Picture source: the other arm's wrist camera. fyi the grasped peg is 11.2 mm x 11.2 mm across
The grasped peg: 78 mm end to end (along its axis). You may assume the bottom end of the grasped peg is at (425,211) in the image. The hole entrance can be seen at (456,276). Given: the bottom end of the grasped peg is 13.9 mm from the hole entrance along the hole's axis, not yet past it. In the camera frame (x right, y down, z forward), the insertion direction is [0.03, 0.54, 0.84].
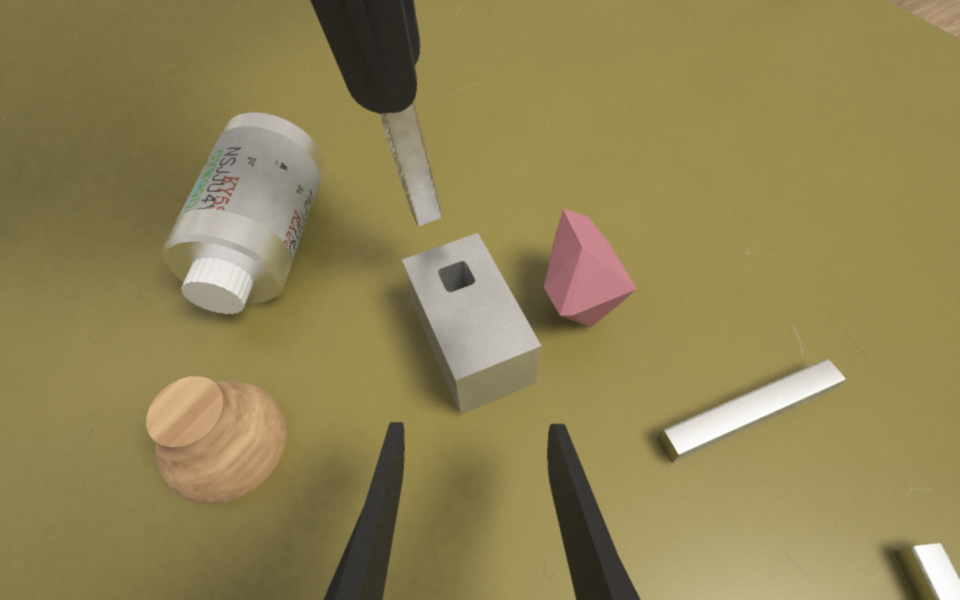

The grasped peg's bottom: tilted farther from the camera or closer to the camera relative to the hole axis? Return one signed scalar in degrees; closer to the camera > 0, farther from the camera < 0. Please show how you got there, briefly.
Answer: Bottom at (425,211)
30 mm back along its center line: (411,159)
If it were straight, that would be at (416,155)
The difference has a component of 3.0 px closer to the camera
At about 1.92 px/mm, that's 3.0 / 1.92 = 1.6 mm
Its top leans asin(1.6 / 30) = 3° that way, so its bottom points farther from the camera
Answer: -3
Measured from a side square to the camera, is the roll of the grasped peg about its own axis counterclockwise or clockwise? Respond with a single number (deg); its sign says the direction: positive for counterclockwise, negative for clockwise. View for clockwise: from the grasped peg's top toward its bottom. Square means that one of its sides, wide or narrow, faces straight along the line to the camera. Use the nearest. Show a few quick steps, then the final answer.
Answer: Across its bottom, its midline runs from (413,216) to (438,206)
Square to the camera, that would run from (412,215) to (439,208)
So it's rolled about 7° counterclockwise
Answer: 7
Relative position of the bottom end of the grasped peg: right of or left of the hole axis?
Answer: Left
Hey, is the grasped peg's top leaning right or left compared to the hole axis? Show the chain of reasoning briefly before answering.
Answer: Bottom at (425,211)
30 mm back along its center line: (411,159)
If it were straight, that would be at (416,155)
The difference has a component of 6.2 px left
At about 2.77 px/mm, that's 6.2 / 2.77 = 2.2 mm
Its top leans asin(2.2 / 30) = 4° that way, so its bottom points right
Answer: Left
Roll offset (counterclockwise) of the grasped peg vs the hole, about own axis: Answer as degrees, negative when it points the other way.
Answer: -1
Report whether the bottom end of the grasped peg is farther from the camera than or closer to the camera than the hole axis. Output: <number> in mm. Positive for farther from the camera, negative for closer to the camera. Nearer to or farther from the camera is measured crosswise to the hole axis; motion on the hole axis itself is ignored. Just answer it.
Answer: 24.3
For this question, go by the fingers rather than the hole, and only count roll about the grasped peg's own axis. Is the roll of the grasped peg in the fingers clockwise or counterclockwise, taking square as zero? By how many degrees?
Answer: Counterclockwise, 22°
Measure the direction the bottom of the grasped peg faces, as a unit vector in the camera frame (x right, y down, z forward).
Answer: [0.09, 0.49, 0.87]
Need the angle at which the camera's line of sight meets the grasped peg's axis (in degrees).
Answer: 40°
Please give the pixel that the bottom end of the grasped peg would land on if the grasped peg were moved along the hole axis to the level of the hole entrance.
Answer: (429,233)
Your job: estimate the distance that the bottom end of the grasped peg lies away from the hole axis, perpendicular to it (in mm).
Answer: 25.8 mm
